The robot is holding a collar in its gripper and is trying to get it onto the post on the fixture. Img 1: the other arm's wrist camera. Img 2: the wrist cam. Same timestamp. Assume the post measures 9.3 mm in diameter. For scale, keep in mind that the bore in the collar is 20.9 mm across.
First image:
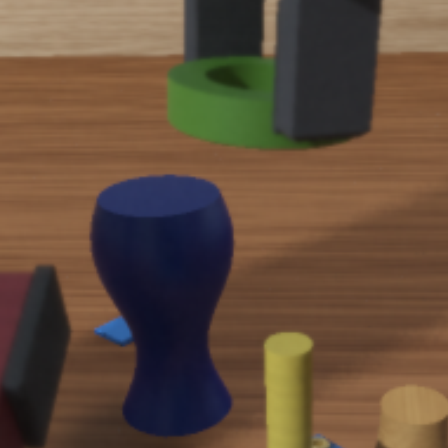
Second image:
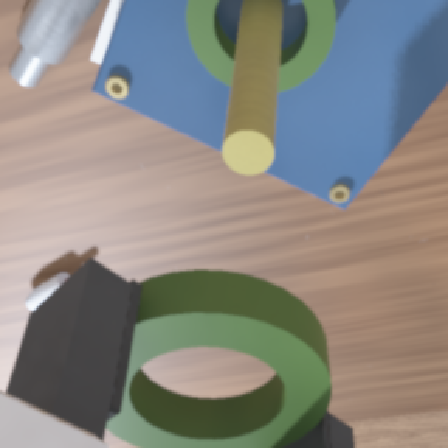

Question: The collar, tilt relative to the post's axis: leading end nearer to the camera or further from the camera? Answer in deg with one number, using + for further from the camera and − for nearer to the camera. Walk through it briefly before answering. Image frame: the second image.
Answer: Leading end at (209,354)
10 mm back along its center line: (207,413)
If it were straight, that would be at (202,414)
The difference has a component of 1.6 px nearer to the camera
At about 4.09 px/mm, that's 1.6 / 4.09 = 0.4 mm
Its rear end leans asin(0.4 / 10) = 2° that way, so its leading end points further from the camera
Answer: 2
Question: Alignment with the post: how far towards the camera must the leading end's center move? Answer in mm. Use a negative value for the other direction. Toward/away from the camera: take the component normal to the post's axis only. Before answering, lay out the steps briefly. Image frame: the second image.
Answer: The second image: leading end at (209,354), post at (248,153)
The first image: leading end at (265,121), post at (288,343)
Let g be the gap along the axis, d the offset away from the second image's camera, and s the offset to the right in the second image
s ≈ -2.6 mm
In the second image it looks 27.4 mm out along the axis: 0.58 g + 0.81 d + 0.01 s = 27.4
In the first image it looks 37.7 mm out along the axis: 0.87 g - 0.45 d - 0.22 s = 37.7
Solving: g = 43.9 mm, d = 2.4 mm
Answer: 2.4
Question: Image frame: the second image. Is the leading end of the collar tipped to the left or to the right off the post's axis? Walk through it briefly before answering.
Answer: Leading end at (209,354)
10 mm back along its center line: (207,413)
If it were straight, that would be at (202,414)
The difference has a component of 4.8 px to the right
At about 7.65 px/mm, that's 4.8 / 7.65 = 0.6 mm
Its rear end leans asin(0.6 / 10) = 3° that way, so its leading end points to the left
Answer: Left
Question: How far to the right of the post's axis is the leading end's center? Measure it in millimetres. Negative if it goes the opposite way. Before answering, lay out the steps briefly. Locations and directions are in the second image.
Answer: Leading end at (209,354), post at (248,153)
Gap along the axis ≈ 43.9 mm
Pushed straight on, it lands at (232,161)
Its miss has a component of 14.5 px to the left
Scale that way ≈ 5.59 px/mm
Offset = 14.5 / 5.59 = 2.6 mm
Answer: -2.6
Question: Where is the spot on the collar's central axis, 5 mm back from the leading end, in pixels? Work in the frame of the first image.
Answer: (267,92)
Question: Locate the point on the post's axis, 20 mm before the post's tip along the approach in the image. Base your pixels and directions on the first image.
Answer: (287,249)
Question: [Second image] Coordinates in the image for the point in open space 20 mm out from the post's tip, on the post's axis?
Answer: (240,229)
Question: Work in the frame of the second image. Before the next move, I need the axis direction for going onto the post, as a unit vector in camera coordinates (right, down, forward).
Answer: [0.05, -0.79, 0.61]
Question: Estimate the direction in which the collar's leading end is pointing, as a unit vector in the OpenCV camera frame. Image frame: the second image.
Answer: [-0.02, -0.77, 0.63]
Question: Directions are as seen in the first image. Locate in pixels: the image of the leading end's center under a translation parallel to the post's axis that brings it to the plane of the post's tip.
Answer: (271,346)
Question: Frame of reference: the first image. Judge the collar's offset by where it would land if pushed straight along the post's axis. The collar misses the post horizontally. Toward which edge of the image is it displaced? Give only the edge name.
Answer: left
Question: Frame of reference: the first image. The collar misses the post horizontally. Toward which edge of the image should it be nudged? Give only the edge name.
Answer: right
